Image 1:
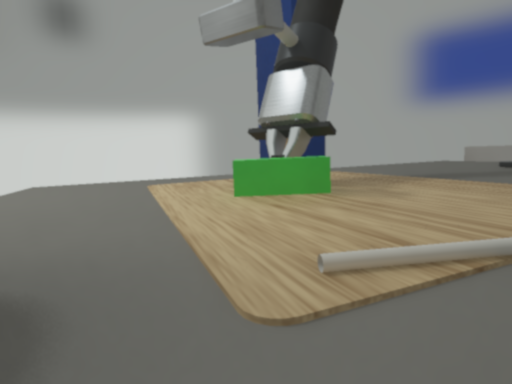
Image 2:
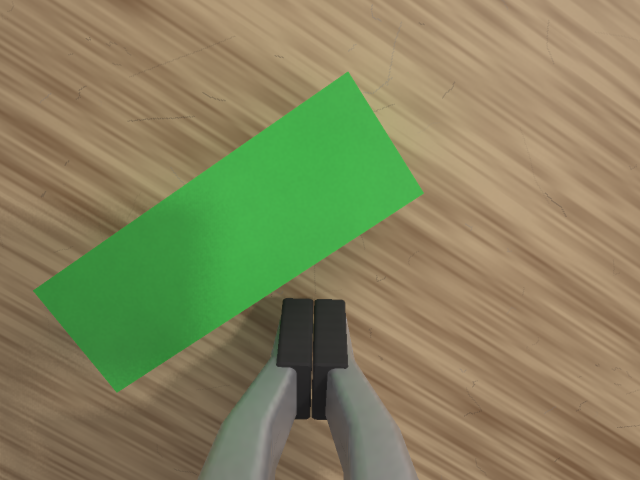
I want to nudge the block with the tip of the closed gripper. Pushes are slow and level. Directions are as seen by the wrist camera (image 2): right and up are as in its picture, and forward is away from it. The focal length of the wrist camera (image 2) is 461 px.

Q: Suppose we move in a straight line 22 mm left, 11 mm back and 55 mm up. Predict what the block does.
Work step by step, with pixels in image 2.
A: The push goes from [313, 327] to [223, 114].
In image 2, it goes mostly up.
The center of mass is at [237, 230]. Projected to the push's height, it's at [240, 226].
The push's line passes right of the center of mass.
Pushing up, right of the center of mass, turns it counterclockwise.
Answer: It slides, and turns counterclockwise by about 45° (seen from above).
